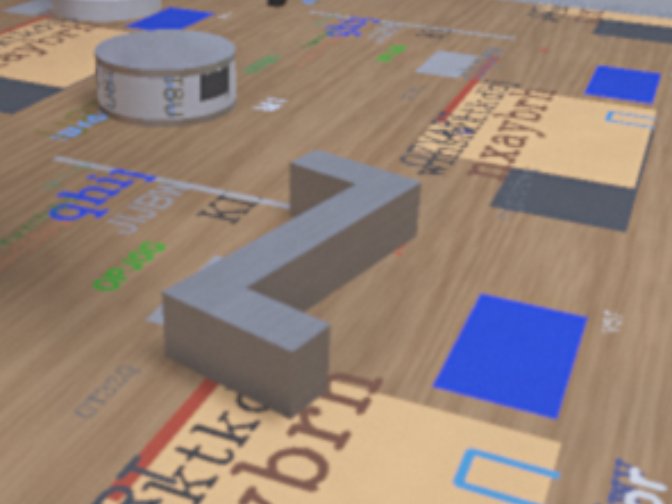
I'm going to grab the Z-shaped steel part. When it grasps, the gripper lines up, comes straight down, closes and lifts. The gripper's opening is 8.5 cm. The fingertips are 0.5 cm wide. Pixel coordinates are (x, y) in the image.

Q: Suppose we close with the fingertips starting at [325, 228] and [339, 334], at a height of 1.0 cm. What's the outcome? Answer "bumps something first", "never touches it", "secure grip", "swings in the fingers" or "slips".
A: swings in the fingers
